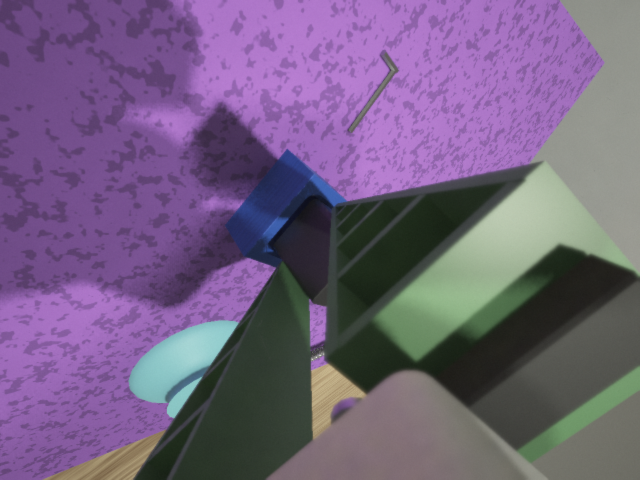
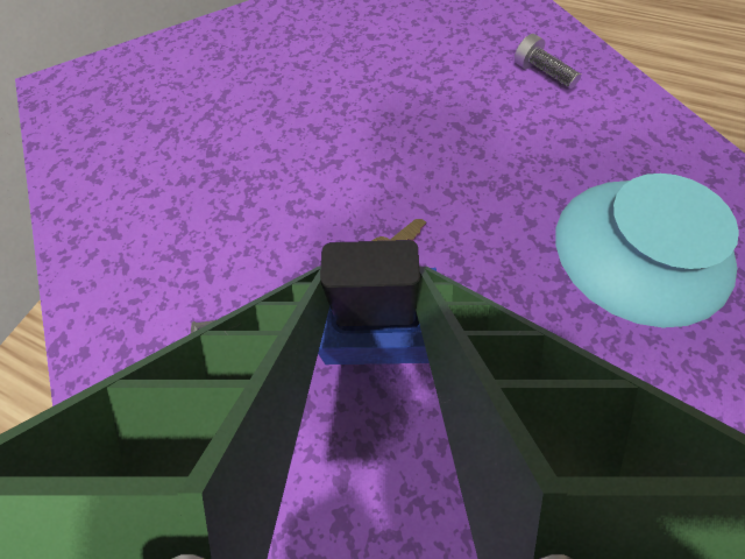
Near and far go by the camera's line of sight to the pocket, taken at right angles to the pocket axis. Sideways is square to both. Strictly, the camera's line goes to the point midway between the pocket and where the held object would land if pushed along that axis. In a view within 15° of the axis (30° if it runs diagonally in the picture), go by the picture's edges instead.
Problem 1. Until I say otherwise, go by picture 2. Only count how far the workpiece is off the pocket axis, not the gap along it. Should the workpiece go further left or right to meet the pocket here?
right
